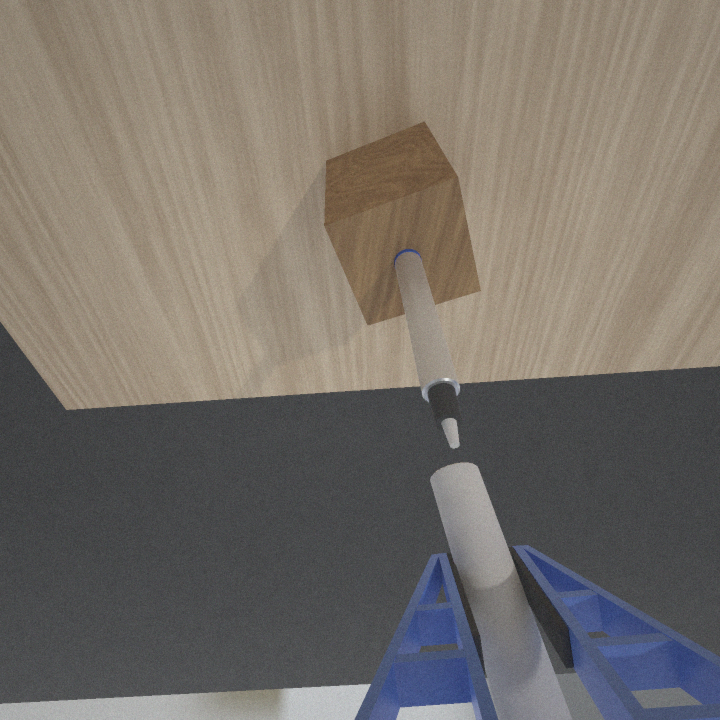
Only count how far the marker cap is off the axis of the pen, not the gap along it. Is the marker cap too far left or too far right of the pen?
left
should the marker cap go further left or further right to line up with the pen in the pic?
further right
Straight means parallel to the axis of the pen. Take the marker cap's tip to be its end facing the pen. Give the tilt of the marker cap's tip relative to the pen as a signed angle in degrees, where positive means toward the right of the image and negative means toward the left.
-5°
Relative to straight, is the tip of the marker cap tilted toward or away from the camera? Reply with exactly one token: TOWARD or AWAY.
TOWARD
